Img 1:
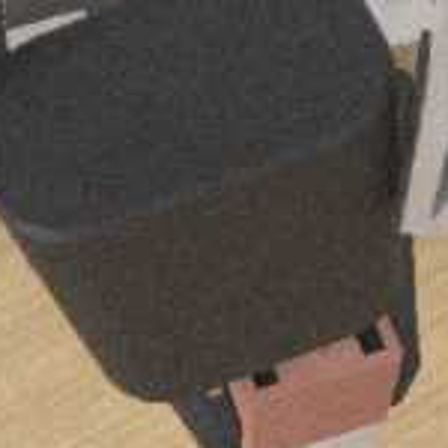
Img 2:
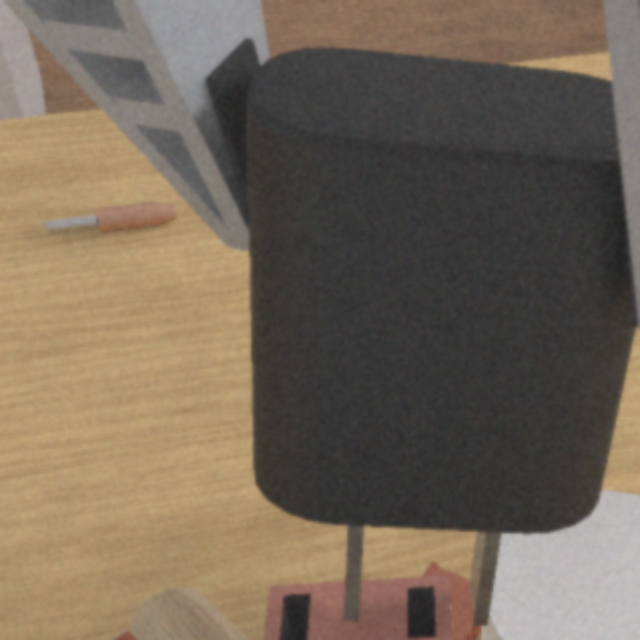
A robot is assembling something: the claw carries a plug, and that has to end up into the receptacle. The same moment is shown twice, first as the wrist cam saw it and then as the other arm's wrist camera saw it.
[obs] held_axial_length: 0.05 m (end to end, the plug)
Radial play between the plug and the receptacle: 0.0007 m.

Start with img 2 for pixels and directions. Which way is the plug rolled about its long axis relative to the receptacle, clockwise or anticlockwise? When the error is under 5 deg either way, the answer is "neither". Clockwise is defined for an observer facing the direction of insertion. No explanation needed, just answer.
neither

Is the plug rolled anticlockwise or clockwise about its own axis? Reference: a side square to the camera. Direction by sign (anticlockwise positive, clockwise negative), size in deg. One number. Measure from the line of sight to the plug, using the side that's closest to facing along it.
5

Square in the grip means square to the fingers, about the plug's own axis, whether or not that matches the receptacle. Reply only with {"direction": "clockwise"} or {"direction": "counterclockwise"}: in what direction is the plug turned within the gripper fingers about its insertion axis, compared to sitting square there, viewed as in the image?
{"direction": "counterclockwise"}

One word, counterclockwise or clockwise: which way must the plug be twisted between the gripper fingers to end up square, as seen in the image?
clockwise

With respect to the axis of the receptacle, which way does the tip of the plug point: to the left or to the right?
Left

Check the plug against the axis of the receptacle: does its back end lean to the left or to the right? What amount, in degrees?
8 deg right
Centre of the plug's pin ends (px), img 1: (261, 351)
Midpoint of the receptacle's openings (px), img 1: (310, 340)
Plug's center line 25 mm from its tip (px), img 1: (227, 244)
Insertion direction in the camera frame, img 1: [-0.01, 0.39, 0.92]
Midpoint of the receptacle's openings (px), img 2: (358, 615)
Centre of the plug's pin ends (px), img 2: (415, 604)
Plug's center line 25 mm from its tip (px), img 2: (435, 392)
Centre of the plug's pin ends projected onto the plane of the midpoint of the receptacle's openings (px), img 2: (416, 612)
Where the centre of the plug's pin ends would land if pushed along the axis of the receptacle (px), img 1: (261, 355)
